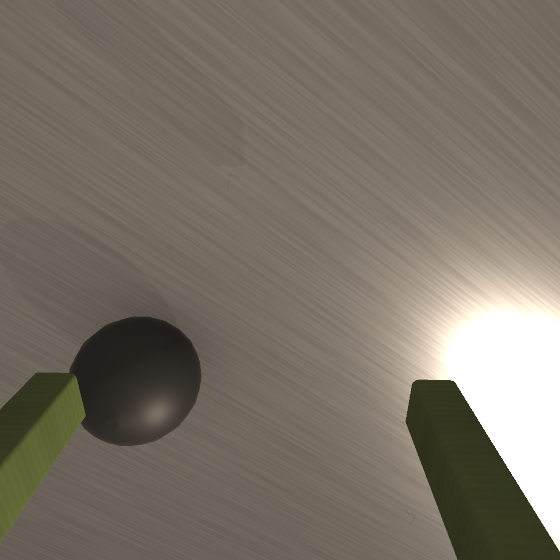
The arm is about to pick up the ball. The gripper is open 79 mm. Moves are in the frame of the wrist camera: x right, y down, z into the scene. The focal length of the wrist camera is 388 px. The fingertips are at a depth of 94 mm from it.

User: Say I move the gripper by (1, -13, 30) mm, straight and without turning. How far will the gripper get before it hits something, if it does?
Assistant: About 19 mm

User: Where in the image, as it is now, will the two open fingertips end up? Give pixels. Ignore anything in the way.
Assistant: (132, 326) and (378, 330)
